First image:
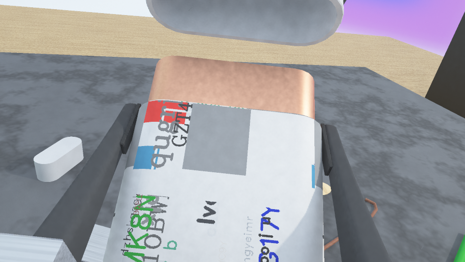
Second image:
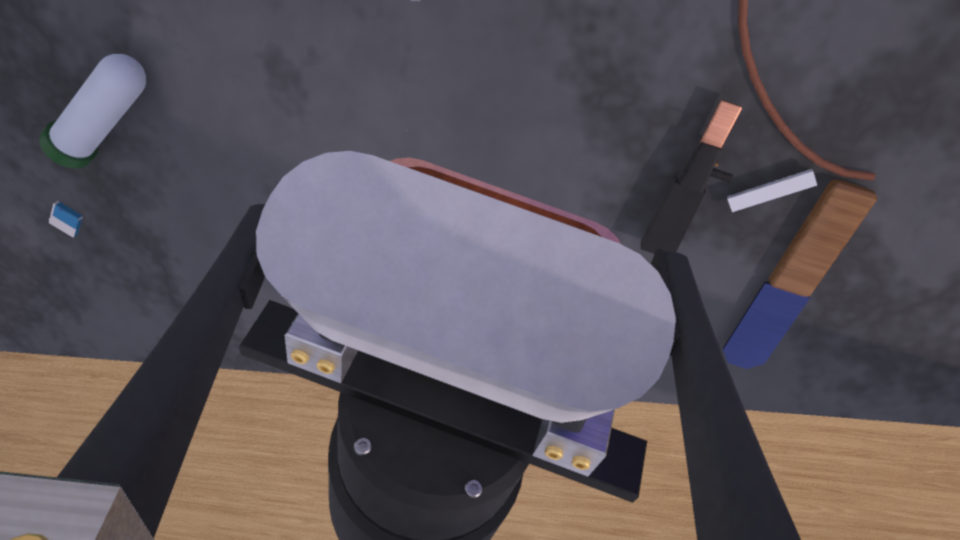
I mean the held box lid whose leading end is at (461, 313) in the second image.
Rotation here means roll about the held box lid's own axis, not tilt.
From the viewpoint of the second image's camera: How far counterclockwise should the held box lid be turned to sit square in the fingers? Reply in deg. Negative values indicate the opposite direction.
14
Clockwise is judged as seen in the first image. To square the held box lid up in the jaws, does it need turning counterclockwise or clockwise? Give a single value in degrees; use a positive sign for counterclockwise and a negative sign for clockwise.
-14
